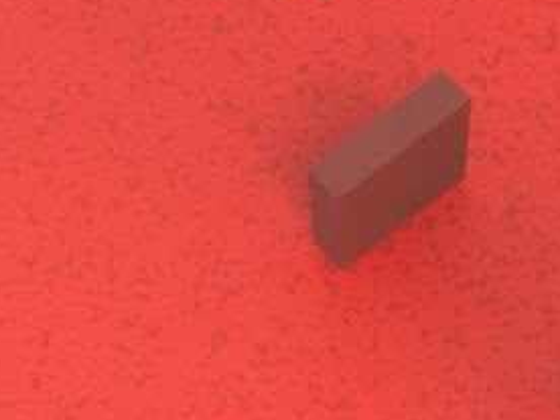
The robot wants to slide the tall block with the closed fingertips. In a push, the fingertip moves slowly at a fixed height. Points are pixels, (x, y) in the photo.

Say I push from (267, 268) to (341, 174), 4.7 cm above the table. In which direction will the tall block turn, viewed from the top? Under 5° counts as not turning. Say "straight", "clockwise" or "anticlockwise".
clockwise
